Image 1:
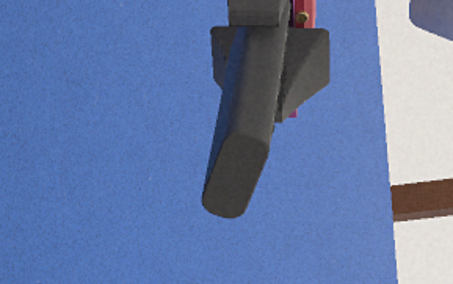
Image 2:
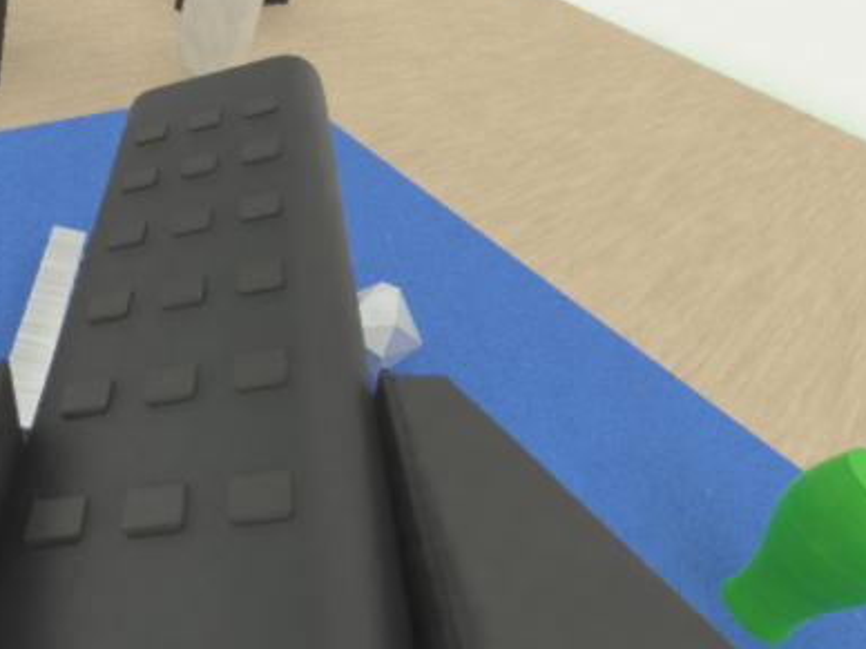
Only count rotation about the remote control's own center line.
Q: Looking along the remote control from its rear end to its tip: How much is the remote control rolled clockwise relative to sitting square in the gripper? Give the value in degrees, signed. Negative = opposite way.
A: -20
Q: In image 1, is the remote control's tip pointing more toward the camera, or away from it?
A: toward
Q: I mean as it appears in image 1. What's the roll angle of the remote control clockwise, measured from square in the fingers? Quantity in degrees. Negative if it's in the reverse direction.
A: 20
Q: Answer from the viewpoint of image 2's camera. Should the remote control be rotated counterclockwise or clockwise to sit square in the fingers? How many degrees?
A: 20 deg clockwise
